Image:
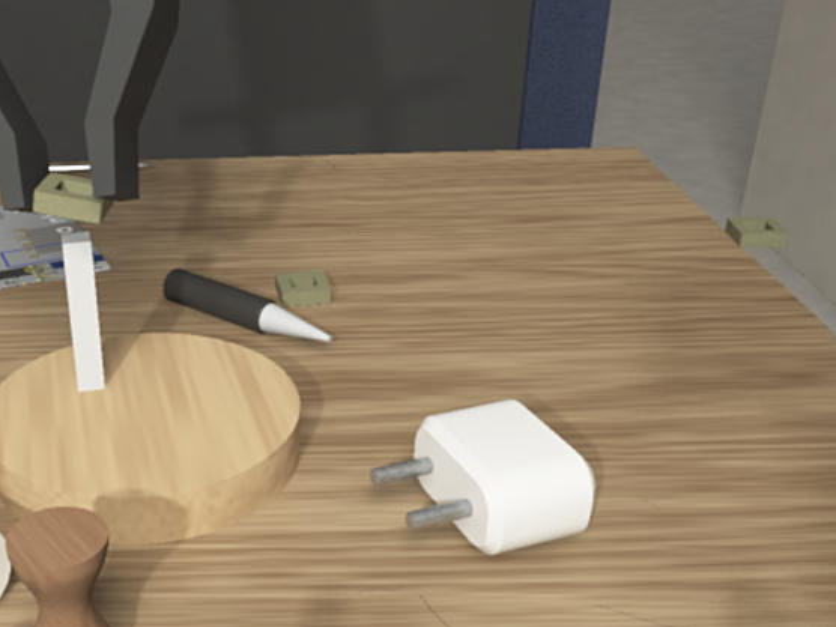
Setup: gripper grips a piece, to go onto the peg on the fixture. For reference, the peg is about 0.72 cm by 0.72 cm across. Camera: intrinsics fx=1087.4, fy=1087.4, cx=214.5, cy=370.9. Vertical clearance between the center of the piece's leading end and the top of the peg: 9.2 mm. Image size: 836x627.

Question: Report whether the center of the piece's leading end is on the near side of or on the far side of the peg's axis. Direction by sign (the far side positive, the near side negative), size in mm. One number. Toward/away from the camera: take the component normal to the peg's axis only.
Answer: -3
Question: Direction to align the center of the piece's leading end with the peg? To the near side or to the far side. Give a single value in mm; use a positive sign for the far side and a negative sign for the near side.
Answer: +3
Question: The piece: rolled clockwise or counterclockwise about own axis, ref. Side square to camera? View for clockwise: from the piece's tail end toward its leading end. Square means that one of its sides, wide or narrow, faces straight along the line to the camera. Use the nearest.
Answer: Clockwise
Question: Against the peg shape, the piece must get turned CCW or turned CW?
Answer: CCW
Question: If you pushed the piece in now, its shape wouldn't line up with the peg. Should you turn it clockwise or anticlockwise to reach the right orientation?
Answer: Turn it anticlockwise.
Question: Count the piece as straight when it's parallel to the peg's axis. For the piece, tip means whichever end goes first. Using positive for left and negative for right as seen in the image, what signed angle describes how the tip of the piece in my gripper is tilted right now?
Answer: 11°
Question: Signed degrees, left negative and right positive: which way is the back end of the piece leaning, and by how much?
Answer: +11°
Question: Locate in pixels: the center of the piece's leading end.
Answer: (73, 208)
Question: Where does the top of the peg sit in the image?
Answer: (75, 237)
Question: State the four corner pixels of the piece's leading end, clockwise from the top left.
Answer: (49, 192), (113, 204), (99, 225), (31, 212)
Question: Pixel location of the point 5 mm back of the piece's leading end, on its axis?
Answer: (75, 189)
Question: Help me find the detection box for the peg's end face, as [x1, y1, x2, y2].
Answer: [61, 231, 90, 244]
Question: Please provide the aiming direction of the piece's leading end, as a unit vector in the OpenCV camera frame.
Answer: [-0.15, 0.88, 0.44]
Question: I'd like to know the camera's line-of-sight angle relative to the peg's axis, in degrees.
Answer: 69
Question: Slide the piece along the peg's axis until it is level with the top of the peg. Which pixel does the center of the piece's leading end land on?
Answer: (77, 242)
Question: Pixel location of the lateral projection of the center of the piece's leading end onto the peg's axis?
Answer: (72, 204)
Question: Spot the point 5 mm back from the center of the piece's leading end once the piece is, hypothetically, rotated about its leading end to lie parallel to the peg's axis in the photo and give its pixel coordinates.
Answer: (72, 189)
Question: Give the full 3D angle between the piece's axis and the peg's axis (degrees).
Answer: 11
